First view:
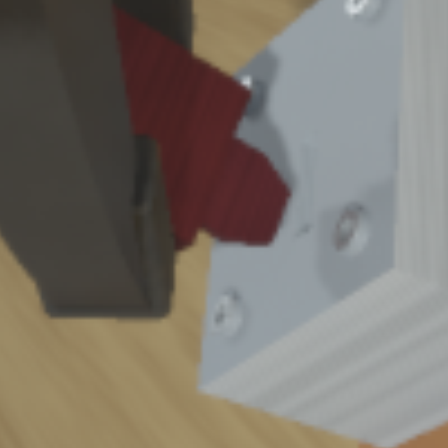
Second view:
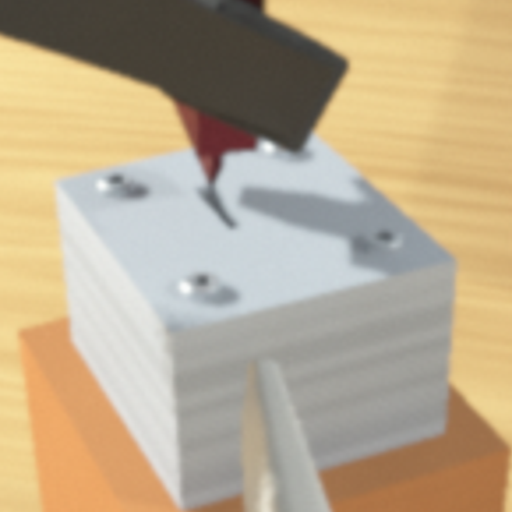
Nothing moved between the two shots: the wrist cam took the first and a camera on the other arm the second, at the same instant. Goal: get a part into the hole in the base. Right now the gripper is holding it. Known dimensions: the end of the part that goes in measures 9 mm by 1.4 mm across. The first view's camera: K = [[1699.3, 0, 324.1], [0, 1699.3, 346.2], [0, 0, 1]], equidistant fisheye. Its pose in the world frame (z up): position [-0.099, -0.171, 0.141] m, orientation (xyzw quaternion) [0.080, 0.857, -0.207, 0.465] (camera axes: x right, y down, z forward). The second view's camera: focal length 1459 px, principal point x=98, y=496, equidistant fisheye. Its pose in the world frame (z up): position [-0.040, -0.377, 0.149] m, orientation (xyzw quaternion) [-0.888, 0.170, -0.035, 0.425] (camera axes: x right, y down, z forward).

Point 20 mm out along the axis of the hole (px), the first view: x=108, y=108
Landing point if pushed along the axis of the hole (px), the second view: x=206, y=188
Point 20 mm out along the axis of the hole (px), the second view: x=214, y=33
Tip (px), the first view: x=280, y=218
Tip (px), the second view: x=205, y=169
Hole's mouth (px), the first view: x=306, y=184
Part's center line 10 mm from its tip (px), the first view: x=185, y=164
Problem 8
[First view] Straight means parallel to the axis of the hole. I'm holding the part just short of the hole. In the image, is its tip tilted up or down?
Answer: Down
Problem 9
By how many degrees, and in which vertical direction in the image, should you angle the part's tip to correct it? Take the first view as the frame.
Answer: 9° up
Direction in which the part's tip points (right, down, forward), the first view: [0.80, 0.44, 0.40]
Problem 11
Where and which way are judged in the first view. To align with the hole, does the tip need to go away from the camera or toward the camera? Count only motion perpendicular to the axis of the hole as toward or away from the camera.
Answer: Away
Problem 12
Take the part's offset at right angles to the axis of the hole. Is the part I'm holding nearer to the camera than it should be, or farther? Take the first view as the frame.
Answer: It's nearer than it should be.
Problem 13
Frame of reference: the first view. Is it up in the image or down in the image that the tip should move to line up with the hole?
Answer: Up
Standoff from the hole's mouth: 2 mm
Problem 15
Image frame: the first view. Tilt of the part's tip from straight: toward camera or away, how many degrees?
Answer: Toward, 6°
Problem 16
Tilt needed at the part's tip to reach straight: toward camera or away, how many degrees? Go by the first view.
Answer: Away, 6°
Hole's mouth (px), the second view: x=222, y=205
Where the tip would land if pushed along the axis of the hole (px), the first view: x=302, y=227
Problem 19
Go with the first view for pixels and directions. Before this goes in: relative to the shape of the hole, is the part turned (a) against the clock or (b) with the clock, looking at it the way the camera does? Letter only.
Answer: b
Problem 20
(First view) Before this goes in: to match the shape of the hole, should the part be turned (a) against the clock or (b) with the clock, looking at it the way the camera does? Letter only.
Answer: a
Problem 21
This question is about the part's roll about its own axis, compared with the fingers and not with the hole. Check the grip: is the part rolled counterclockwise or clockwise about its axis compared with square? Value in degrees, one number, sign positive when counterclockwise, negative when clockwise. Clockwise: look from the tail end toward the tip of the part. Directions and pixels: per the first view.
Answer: -12
